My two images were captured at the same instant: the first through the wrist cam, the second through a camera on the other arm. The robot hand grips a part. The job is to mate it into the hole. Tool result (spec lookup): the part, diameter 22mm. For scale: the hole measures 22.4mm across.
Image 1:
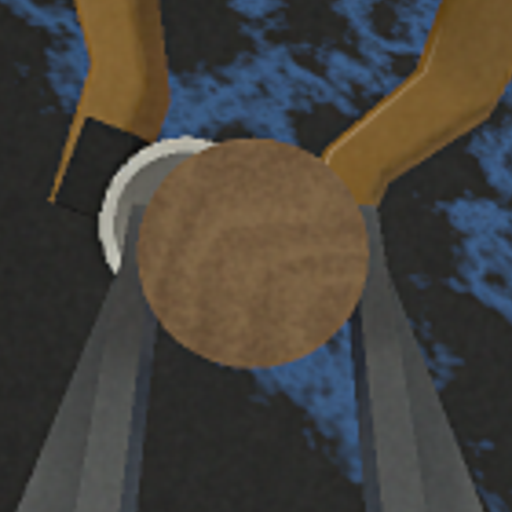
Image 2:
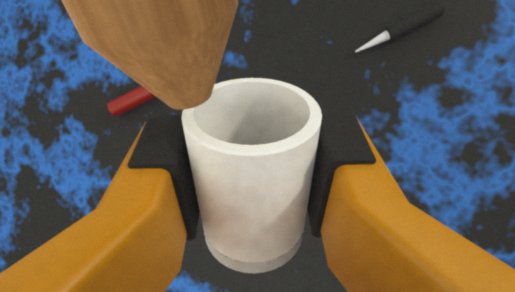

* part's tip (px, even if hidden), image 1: (253, 221)
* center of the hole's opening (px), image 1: (184, 225)
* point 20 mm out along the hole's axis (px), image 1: (156, 222)
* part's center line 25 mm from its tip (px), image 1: (253, 230)
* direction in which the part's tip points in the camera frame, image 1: [0.00, 0.07, 1.00]
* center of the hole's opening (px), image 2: (251, 108)
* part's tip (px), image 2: (190, 97)
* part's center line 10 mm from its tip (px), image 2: (170, 39)
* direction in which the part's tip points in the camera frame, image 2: [0.15, 0.77, 0.62]
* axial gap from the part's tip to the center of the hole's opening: 0.51 cm
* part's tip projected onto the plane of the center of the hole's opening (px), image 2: (194, 122)
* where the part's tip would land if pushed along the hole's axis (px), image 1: (258, 222)
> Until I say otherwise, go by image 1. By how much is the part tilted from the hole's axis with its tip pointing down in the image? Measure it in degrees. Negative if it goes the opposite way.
-4
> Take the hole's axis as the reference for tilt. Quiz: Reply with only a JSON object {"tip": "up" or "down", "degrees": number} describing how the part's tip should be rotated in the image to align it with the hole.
{"tip": "down", "degrees": 4}
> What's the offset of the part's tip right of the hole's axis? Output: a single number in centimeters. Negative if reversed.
1.14
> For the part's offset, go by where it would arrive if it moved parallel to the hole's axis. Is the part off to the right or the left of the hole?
It's off to the right.
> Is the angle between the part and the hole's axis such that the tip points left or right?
left
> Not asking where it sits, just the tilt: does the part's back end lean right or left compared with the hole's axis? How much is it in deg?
8° right
